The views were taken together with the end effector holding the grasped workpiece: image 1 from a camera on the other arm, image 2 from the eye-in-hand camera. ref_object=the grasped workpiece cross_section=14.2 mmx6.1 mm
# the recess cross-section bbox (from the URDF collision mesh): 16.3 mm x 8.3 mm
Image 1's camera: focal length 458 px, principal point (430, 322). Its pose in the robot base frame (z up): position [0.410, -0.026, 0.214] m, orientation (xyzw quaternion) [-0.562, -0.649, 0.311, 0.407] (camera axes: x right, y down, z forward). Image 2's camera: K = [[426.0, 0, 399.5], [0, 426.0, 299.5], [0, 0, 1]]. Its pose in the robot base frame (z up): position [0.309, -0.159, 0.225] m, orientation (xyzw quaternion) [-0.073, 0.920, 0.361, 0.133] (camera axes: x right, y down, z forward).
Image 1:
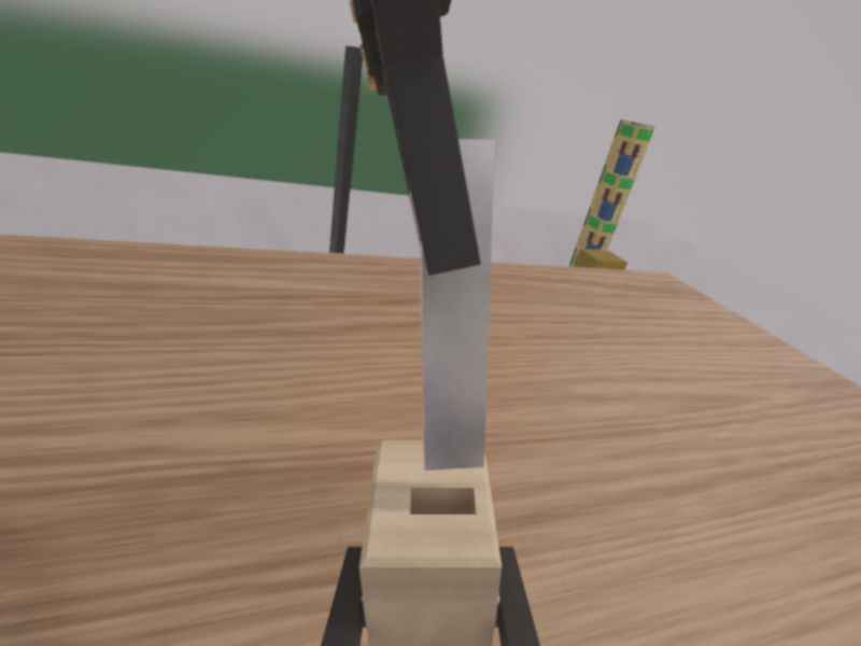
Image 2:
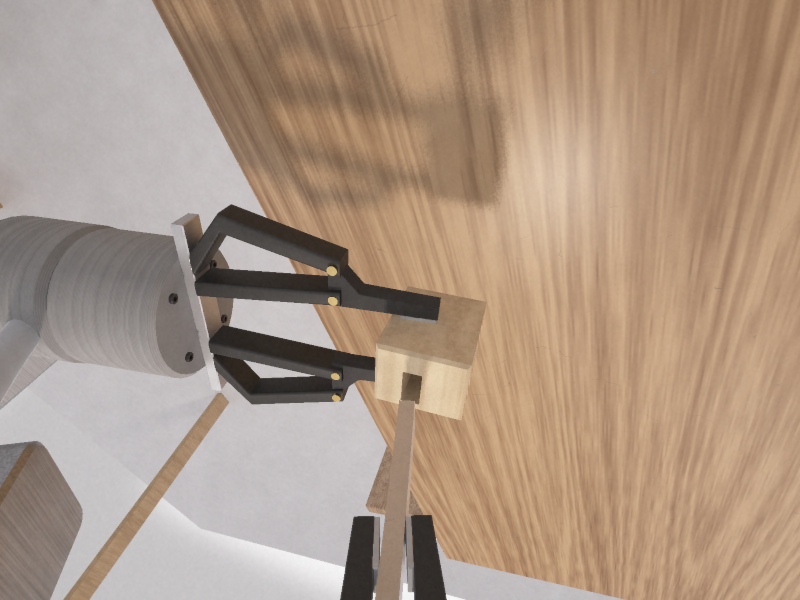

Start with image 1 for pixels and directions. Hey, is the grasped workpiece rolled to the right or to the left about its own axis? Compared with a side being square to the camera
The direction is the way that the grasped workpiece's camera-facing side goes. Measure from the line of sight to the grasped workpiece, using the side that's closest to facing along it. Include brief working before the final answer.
Across its tip, its midline runs from (423, 463) to (481, 460)
Square to the camera, that would run from (423, 461) to (482, 463)
So it's rolled about 8° to the right
=> Right

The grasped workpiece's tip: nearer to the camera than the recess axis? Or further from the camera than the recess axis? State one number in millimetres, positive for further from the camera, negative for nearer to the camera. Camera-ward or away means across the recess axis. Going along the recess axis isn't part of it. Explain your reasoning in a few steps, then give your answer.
Image 1: tip at (452, 462), recess at (442, 500)
Image 2: tip at (407, 412), recess at (411, 388)
Let g be the gap along the axis, d the offset away from image 1's camera, and s the offset to the right in image 1
s ≈ 2.3 mm
In image 1 it looks 8.7 mm out along the axis: 0.65 g + 0.76 d - 0.01 s = 8.7
In image 2 it looks 2.1 mm across the axis (right is positive): 0.99 d + 0.15 s = 2.1
Solving: g = 11.3 mm, d = 1.8 mm
=> +1.8

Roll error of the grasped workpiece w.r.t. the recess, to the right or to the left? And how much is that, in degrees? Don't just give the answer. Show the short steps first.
Across its tip, its midline runs from (423, 463) to (481, 460)
Matched to the recess, that would run from (423, 462) to (482, 462)
So it's rolled about 5° to the right
=> Right, 5°

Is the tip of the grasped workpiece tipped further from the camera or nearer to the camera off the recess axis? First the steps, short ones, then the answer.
If it were straight, the grasped workpiece would be seen about 45° from end-on
It's seen about 56° from end-on
Its back end leans 56 - 45 = 11° further from the camera, so its tip points nearer to the camera
=> Nearer

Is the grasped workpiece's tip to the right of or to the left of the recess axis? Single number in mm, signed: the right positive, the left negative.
+2.3

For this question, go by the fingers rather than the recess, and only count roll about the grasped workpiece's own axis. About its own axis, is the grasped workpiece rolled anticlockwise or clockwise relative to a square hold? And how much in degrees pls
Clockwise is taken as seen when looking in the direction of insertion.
Anticlockwise, 2°
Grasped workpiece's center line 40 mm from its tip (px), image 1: (454, 301)
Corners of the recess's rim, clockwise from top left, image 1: (410, 487), (473, 487), (476, 514), (409, 514)
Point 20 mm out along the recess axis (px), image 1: (443, 440)
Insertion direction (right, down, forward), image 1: [0.00, 0.88, 0.48]
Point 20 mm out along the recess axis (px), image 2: (397, 423)
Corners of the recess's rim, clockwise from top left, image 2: (402, 371), (422, 376), (419, 404), (400, 399)
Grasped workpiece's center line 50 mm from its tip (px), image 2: (395, 536)
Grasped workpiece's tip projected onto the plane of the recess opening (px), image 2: (414, 393)
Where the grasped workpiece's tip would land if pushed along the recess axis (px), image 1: (451, 495)

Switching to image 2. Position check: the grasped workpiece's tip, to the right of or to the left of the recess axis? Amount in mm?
Right, 2.1 mm
